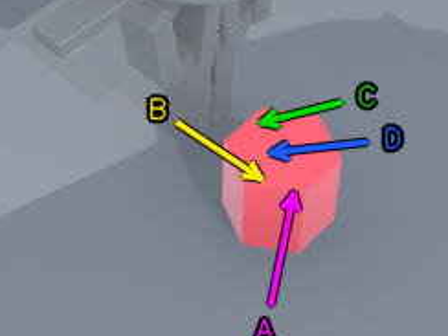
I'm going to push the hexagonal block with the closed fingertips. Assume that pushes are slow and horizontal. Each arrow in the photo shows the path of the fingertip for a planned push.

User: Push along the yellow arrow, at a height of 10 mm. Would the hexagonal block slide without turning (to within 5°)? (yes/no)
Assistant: yes
